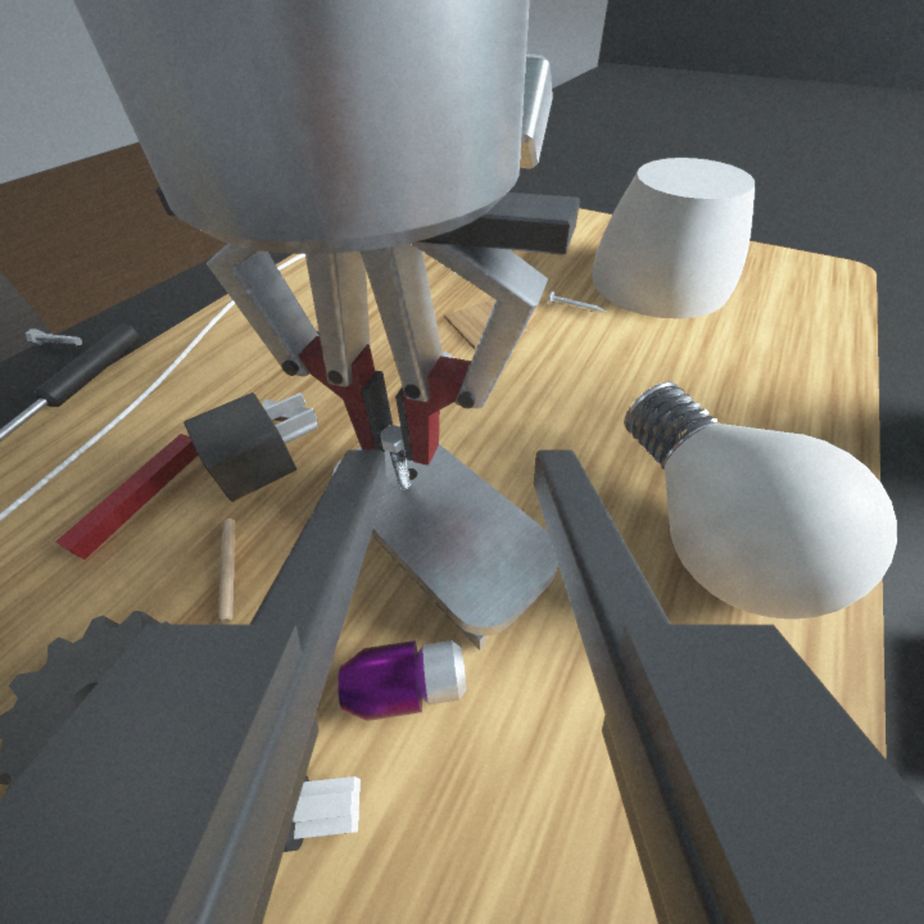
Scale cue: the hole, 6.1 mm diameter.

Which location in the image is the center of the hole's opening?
x=410, y=474
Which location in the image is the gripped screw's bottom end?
x=404, y=484
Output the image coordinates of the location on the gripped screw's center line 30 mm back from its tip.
x=393, y=437
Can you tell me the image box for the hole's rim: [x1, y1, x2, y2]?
[402, 468, 417, 480]
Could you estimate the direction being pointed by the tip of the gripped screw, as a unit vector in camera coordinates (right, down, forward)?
[0.01, 0.54, 0.84]
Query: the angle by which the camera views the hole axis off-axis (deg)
39°
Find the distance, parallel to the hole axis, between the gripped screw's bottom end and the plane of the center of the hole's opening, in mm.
1.5 mm
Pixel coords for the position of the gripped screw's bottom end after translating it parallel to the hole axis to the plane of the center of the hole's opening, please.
x=405, y=486
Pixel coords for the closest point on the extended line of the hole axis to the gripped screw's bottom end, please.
x=409, y=471
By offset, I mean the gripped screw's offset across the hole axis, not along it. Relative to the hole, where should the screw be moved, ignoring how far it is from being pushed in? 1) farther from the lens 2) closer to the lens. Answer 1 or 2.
1
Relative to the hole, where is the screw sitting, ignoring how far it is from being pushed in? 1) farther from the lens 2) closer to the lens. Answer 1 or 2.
2
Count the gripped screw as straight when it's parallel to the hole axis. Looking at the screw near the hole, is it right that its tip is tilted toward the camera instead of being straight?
No
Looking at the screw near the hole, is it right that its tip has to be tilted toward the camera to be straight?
Yes
